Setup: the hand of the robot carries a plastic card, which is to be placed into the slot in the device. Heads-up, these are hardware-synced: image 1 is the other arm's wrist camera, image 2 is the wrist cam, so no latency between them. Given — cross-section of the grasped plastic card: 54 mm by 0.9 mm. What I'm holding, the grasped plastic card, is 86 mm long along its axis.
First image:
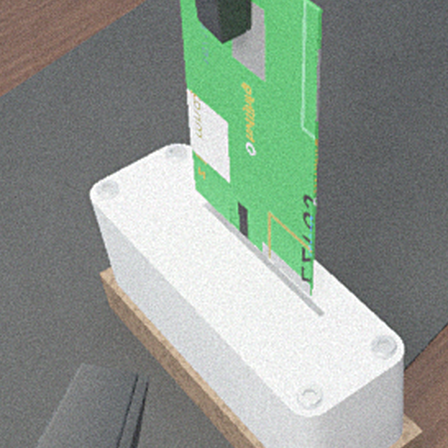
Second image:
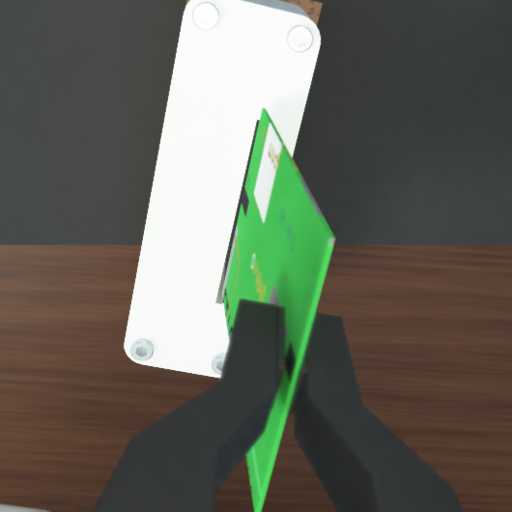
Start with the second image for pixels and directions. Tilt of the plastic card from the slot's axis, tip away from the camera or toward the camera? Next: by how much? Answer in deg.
1° toward
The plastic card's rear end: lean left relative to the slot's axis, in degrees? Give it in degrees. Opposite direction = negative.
-6
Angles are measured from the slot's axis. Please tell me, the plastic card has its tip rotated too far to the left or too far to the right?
Too far to the left.
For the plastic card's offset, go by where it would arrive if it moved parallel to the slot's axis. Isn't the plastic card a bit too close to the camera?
Yes
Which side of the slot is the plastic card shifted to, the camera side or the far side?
The camera side, 4.4 mm.
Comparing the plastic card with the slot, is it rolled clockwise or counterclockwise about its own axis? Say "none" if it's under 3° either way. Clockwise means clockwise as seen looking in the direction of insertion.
none
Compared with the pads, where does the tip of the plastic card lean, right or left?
left
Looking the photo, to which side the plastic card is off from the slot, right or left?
Right
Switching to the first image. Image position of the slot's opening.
(261, 256)
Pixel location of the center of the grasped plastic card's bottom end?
(251, 240)
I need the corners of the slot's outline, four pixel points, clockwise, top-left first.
(202, 205), (208, 202), (325, 312), (319, 316)
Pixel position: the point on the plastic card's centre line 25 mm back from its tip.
(249, 171)
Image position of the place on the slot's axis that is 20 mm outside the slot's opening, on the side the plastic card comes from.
(254, 205)
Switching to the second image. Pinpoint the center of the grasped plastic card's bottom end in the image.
(242, 204)
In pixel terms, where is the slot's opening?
(238, 216)
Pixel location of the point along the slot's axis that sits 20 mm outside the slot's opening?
(237, 244)
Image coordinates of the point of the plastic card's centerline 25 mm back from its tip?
(252, 241)
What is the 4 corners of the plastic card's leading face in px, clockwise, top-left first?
(261, 112), (264, 113), (225, 288), (222, 288)
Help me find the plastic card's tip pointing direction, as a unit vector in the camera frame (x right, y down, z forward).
[-0.15, -0.39, 0.91]
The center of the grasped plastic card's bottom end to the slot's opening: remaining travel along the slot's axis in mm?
2.7 mm
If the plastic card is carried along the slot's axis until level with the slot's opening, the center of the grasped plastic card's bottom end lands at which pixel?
(242, 201)
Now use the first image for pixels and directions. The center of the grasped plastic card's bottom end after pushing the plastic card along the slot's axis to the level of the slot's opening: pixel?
(252, 247)
